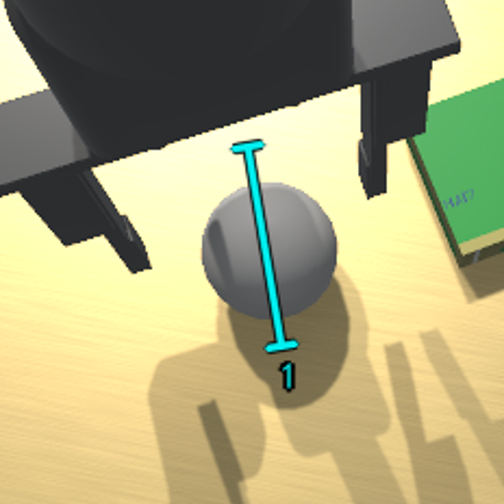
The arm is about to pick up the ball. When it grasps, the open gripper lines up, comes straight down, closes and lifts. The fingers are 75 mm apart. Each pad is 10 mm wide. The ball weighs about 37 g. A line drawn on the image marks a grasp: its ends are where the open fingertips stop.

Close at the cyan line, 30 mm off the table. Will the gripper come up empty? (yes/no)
no
